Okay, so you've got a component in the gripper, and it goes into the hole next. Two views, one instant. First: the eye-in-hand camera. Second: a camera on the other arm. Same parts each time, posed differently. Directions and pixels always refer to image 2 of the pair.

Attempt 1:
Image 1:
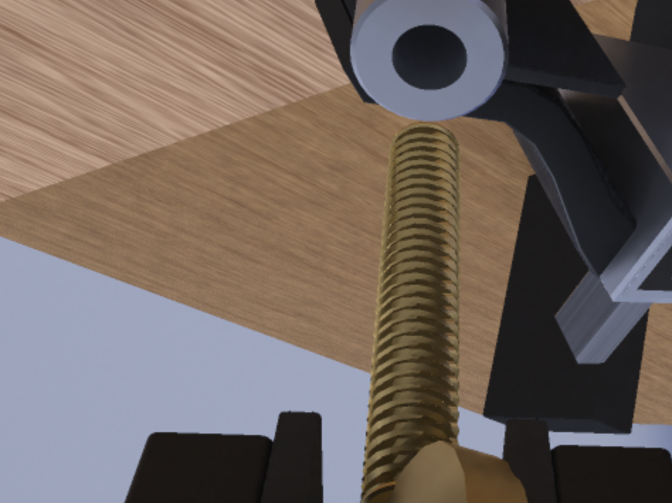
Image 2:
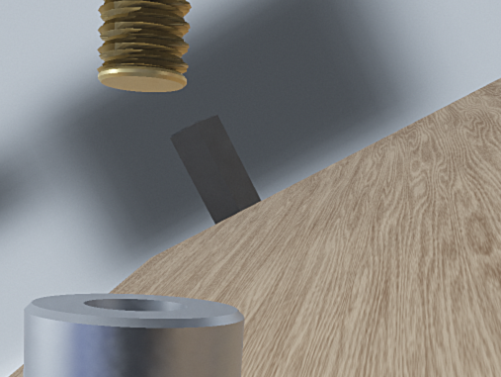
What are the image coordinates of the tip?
(142, 84)

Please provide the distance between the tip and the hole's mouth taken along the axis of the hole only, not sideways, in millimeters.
11.9 mm

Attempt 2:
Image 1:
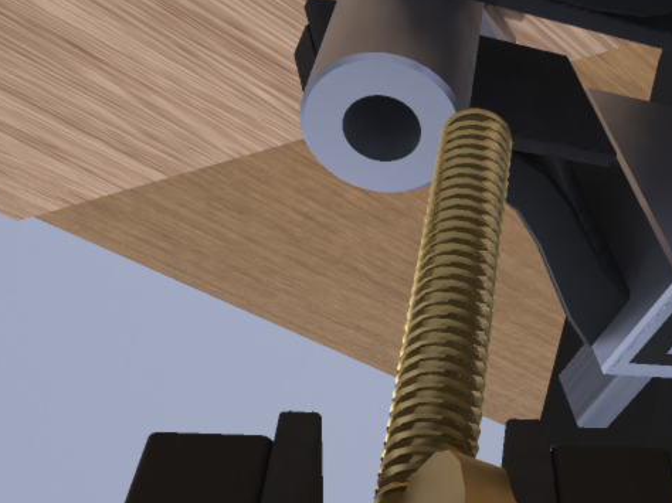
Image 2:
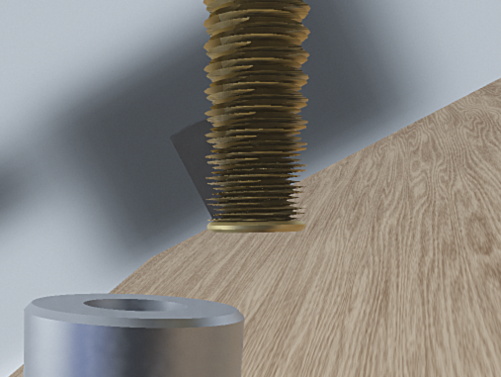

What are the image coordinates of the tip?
(256, 231)

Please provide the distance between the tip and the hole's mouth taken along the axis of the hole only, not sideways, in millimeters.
4.5 mm

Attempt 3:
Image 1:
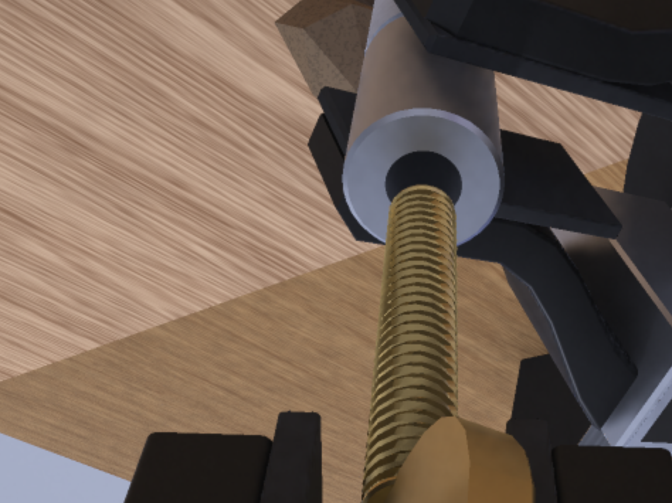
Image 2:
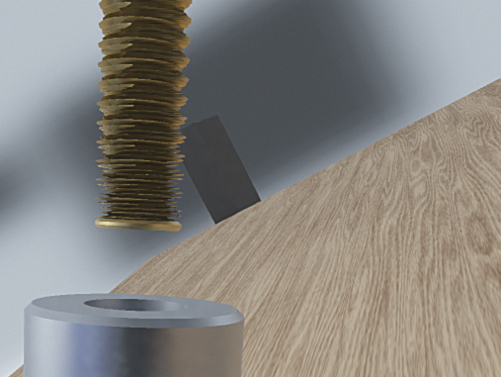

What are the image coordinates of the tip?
(138, 229)

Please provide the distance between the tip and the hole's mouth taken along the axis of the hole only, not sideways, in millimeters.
4.2 mm
